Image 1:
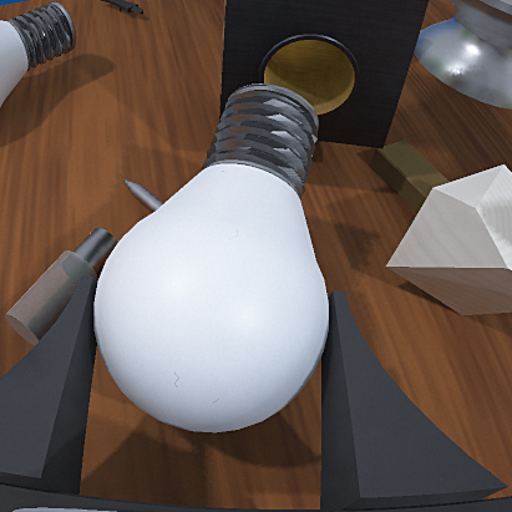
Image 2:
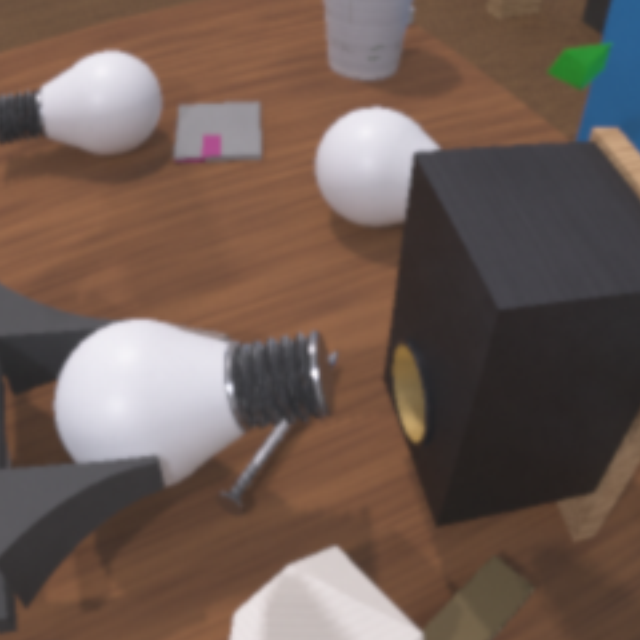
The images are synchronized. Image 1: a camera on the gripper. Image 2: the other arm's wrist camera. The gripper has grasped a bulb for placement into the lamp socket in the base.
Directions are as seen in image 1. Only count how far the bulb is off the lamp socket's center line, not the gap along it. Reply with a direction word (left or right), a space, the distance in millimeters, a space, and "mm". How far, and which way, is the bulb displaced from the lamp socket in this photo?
left 10.9 mm
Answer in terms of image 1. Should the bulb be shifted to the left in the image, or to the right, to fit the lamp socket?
It should be shifted to the right.
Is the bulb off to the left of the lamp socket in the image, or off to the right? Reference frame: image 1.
It's off to the left.
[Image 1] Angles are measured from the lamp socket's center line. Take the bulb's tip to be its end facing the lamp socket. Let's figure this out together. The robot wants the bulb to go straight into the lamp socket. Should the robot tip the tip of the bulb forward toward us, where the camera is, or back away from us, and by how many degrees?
Back away from us, 12.9 degrees.
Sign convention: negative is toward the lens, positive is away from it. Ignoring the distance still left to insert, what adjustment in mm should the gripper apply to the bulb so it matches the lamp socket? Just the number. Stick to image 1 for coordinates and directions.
2.7
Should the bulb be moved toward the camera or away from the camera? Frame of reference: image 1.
away from the camera
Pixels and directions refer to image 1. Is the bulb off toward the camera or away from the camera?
toward the camera
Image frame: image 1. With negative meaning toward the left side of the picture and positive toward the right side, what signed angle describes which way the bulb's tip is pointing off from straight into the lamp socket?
+14.3°
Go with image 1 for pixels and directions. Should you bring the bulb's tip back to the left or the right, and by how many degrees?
The left, 14.3°
